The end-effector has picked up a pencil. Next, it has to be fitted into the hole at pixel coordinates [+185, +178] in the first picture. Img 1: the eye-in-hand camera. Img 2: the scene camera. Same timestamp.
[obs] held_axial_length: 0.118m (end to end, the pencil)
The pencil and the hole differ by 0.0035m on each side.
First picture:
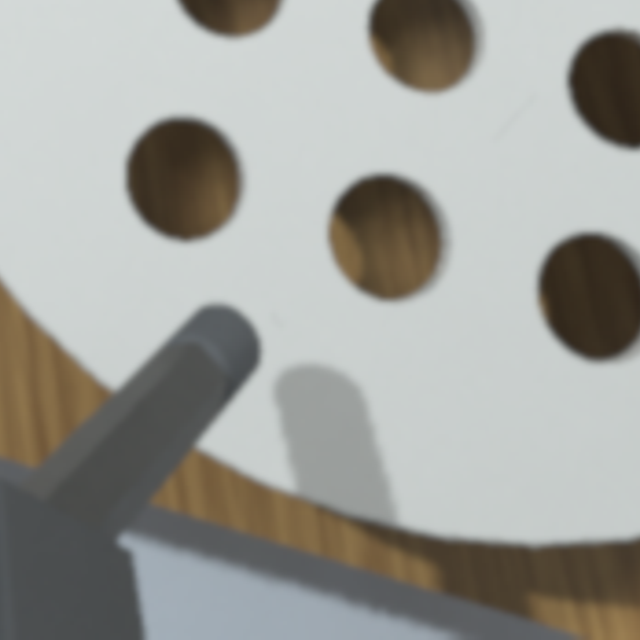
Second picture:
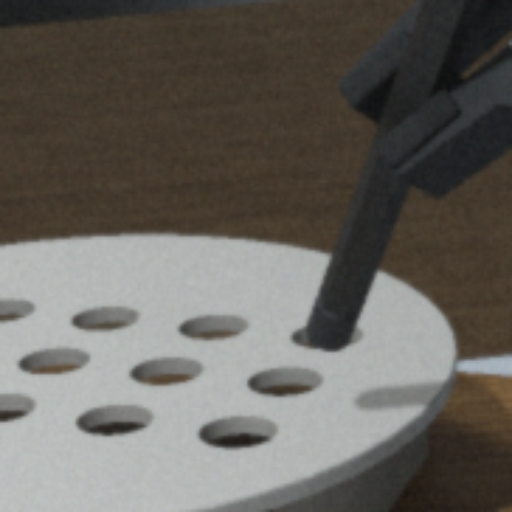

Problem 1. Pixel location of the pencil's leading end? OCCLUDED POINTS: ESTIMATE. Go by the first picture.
[226, 340]

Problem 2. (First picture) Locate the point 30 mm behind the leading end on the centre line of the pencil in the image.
[121, 456]

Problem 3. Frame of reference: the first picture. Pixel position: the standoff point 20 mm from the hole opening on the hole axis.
[207, 171]

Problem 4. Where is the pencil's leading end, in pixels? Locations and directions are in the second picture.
[327, 336]

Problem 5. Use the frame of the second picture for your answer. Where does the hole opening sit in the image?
[238, 431]

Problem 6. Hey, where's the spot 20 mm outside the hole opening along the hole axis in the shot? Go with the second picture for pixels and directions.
[231, 338]

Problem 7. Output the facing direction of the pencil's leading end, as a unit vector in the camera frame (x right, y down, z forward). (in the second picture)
[-0.15, 0.58, 0.80]

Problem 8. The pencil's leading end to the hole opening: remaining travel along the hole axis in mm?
20 mm

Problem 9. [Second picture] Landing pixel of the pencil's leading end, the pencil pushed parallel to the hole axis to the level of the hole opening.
[331, 427]

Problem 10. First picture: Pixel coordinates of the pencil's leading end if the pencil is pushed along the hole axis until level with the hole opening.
[201, 329]

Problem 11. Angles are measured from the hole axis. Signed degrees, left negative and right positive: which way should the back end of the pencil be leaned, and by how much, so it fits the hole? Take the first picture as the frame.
+28.9°

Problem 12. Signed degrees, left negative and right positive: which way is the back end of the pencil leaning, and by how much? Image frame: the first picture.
-28.9°

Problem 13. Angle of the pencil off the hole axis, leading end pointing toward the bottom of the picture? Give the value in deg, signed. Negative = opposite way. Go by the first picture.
-17.0

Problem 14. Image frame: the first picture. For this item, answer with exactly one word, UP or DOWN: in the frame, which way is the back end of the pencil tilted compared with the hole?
DOWN

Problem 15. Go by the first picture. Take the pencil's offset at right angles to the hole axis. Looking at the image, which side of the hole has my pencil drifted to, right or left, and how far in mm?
Right, 1 mm

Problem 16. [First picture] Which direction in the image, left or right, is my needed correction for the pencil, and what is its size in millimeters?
Left, 1 mm

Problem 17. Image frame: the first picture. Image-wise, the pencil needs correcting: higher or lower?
Higher

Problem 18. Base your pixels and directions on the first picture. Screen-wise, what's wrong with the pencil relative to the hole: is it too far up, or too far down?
It's too far down on the screen.
